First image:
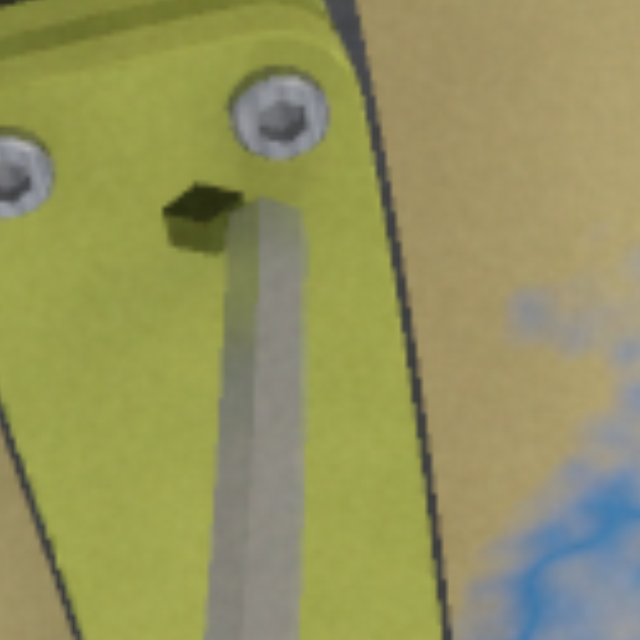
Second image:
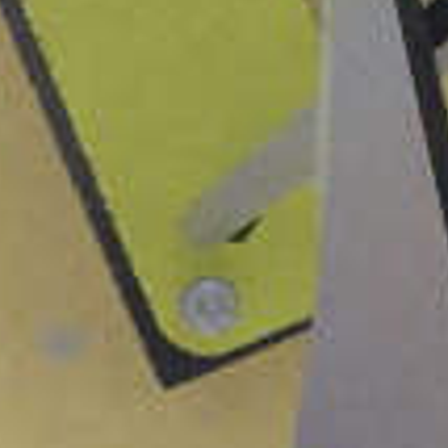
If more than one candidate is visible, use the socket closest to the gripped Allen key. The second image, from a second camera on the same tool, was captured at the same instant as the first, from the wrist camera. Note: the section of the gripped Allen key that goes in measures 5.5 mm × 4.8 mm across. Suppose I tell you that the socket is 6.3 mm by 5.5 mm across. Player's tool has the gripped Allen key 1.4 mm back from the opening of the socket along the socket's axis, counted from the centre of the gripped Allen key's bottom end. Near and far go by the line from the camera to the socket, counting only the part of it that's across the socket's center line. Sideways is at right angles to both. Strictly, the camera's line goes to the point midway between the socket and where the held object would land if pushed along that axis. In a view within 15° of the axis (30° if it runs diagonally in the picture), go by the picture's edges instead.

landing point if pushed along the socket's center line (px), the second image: [198, 227]
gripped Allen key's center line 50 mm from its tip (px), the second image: [350, 106]
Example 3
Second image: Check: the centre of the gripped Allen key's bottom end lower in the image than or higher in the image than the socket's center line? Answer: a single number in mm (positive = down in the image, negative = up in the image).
1
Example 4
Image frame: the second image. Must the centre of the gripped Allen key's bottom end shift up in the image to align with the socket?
yes
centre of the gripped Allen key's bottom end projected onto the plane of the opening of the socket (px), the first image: [264, 211]
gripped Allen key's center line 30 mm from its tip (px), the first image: [255, 587]
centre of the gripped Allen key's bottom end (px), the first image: [268, 223]
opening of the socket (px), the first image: [206, 219]
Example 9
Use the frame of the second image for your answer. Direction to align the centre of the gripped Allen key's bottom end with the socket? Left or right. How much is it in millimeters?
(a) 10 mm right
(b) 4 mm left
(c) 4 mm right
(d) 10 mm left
c
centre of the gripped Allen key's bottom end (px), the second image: [199, 227]
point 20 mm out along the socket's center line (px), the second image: [252, 208]
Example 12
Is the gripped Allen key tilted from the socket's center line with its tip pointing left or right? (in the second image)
left
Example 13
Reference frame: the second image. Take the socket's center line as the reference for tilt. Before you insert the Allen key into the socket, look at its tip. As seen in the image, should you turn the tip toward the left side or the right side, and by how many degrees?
The right side, 9 degrees
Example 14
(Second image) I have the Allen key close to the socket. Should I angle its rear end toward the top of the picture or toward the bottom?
Bottom
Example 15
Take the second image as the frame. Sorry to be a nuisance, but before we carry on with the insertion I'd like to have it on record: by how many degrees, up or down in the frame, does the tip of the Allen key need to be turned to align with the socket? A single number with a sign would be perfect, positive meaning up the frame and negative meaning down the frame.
+9°
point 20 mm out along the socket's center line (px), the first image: [261, 419]
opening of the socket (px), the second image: [232, 216]
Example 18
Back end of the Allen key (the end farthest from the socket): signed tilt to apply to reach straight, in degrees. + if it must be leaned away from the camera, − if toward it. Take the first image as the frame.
-4°
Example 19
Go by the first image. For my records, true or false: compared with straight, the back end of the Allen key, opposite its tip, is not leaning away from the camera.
False
